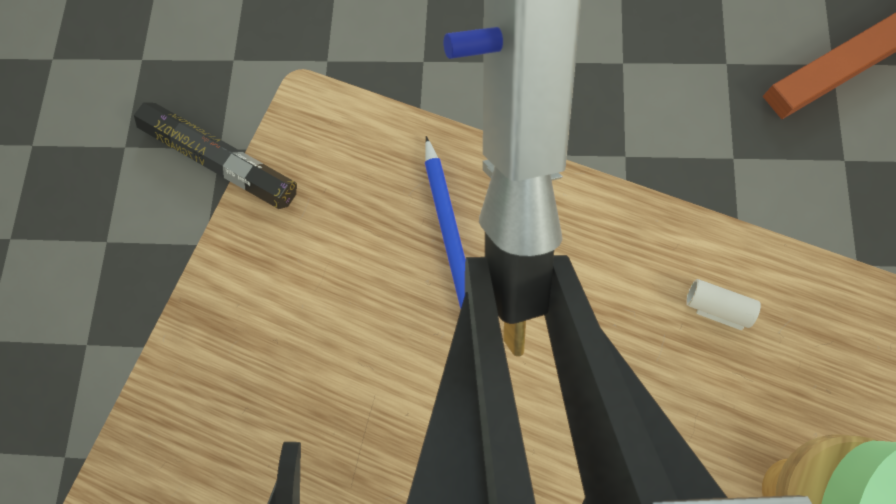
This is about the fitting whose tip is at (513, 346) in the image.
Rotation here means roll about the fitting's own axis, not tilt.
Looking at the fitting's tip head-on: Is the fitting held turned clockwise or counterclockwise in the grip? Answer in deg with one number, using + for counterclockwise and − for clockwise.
-18.5
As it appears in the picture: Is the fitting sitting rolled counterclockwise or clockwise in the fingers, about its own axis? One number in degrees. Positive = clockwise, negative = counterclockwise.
-18.5
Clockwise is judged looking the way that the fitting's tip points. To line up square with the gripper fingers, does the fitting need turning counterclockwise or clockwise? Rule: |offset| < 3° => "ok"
clockwise
